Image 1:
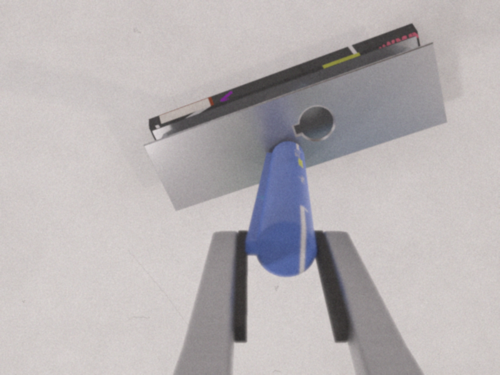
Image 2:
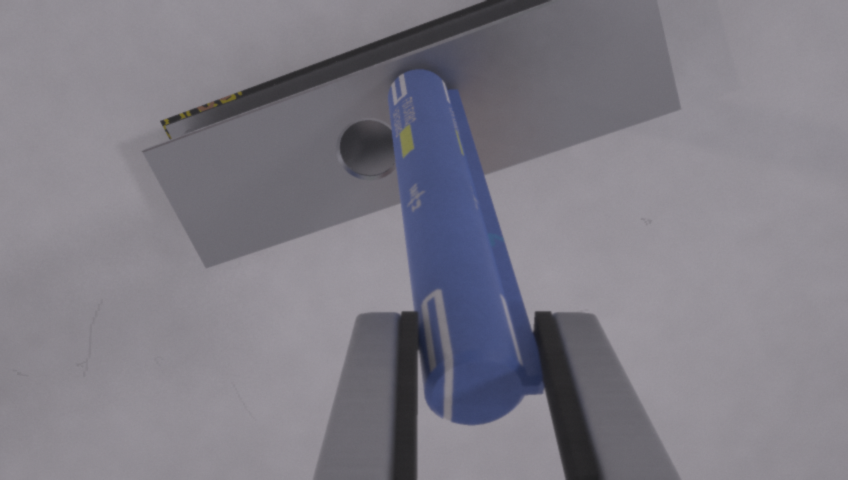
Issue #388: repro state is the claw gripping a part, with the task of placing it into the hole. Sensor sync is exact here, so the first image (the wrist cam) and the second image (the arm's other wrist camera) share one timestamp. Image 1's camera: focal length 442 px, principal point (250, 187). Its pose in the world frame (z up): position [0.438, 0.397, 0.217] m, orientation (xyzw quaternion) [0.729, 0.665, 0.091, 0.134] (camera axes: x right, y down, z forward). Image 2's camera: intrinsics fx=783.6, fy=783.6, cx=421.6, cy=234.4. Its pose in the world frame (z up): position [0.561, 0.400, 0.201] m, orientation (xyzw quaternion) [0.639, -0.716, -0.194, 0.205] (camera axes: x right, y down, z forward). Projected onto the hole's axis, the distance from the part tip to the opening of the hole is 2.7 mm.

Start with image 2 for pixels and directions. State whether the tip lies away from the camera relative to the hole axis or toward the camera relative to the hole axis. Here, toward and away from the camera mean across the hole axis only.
toward
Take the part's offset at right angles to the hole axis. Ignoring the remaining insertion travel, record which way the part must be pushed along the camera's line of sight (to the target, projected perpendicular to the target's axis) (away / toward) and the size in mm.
Away, 15.7 mm
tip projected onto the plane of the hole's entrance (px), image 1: (287, 154)
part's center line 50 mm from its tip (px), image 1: (287, 190)
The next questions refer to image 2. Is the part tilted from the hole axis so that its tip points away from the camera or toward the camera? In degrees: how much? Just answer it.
toward, 8°
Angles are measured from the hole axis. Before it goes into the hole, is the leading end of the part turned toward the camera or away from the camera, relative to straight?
toward
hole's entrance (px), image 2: (369, 149)
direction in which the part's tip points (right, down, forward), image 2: [-0.09, -0.56, 0.83]
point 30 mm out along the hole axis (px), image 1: (327, 147)
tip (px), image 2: (417, 96)
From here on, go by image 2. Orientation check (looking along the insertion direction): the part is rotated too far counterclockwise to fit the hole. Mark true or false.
False
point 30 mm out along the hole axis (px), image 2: (360, 196)
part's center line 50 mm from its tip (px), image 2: (439, 207)
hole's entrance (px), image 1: (316, 123)
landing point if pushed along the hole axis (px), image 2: (417, 93)
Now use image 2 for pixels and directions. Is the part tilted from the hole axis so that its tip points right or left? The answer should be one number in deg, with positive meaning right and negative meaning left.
-6
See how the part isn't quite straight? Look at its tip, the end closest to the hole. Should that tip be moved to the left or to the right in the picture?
Right
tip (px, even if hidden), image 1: (287, 156)
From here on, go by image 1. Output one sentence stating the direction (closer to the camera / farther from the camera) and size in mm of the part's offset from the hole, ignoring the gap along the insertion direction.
The part is 9.5 mm farther from the camera.
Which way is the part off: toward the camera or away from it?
Away from the camera, 9.5 mm.
